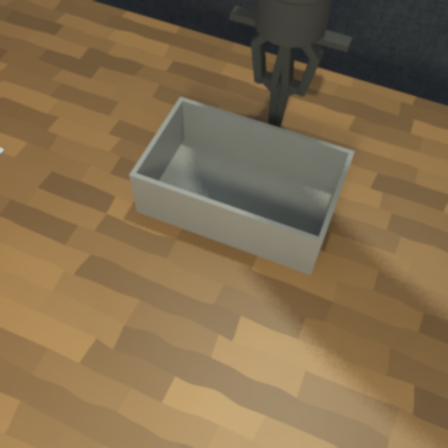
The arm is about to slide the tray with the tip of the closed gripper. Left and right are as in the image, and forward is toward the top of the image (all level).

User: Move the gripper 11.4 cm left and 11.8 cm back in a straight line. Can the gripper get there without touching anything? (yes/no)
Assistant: no
